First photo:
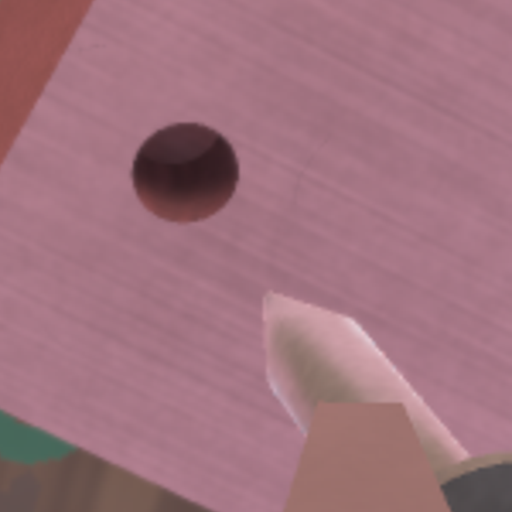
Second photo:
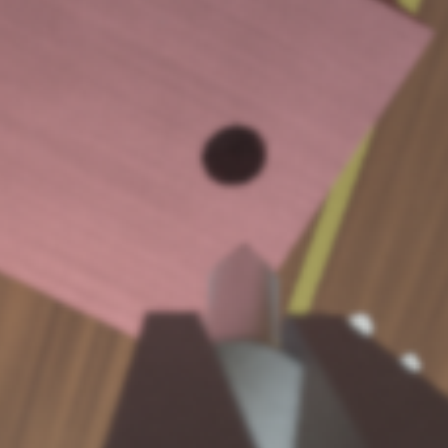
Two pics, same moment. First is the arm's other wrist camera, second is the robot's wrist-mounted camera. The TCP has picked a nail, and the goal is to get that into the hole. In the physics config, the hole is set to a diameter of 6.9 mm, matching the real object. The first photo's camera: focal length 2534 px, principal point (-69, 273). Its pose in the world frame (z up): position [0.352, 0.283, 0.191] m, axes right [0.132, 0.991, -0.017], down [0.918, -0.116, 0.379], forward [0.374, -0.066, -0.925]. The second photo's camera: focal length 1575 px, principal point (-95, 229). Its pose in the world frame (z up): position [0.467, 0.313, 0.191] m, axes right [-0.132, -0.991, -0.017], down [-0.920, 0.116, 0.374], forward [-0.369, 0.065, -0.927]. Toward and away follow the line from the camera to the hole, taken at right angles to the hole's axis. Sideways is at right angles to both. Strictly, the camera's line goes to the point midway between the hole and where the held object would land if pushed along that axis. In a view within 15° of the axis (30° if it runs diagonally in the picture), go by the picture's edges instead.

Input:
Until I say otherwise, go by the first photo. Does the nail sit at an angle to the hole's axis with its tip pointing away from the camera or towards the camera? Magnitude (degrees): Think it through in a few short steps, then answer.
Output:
Tip at (269, 299)
10 mm back along its center line: (327, 373)
If it were straight, that would be at (290, 373)
The difference has a component of 9.5 px away from the camera
At about 17.32 px/mm, that's 9.5 / 17.32 = 0.5 mm
Its tail end leans asin(0.5 / 10) = 3° that way, so its tip points towards the camera
Answer: 3° towards
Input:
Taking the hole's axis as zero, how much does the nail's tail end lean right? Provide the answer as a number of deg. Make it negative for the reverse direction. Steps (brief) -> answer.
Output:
Tip at (269, 299)
10 mm back along its center line: (327, 373)
If it were straight, that would be at (290, 373)
The difference has a component of 36.6 px right
At about 19.31 px/mm, that's 36.6 / 19.31 = 1.9 mm
Its tail end leans asin(1.9 / 10) = 11° that way, so its tip points left
Answer: +11
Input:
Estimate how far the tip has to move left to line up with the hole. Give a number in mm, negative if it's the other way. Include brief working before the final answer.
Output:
Tip at (269, 299), hole at (185, 173)
Gap along the axis ≈ 22.5 mm
Pushed straight in, it lands at (232, 162)
Its miss has a component of 48.3 px right
Scale that way ≈ 15.69 px/mm
Offset = 48.3 / 15.69 = 3.1 mm
Answer: +3.1
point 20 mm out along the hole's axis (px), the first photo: (211, 293)
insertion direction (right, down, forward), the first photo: [0.02, -0.38, 0.93]
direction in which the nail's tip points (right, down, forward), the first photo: [-0.18, -0.38, 0.91]
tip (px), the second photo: (244, 246)
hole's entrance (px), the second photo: (234, 156)
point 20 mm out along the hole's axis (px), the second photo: (273, 228)
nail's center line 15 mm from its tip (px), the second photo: (241, 315)
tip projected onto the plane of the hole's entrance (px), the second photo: (204, 162)
